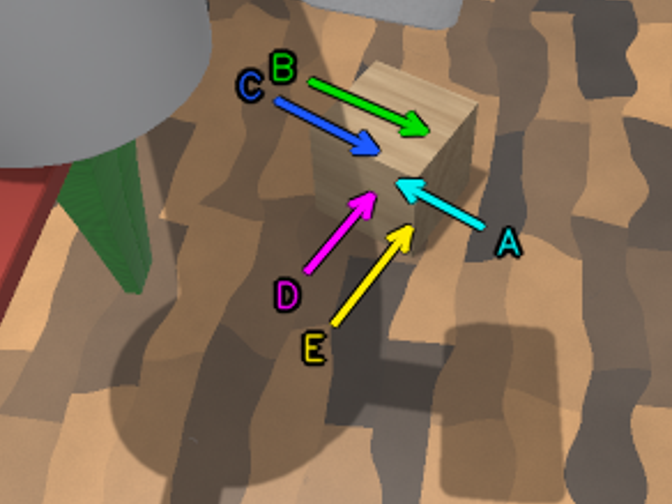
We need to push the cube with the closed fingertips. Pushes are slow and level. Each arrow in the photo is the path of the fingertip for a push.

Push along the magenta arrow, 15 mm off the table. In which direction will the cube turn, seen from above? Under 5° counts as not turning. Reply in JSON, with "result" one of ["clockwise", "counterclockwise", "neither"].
{"result": "neither"}
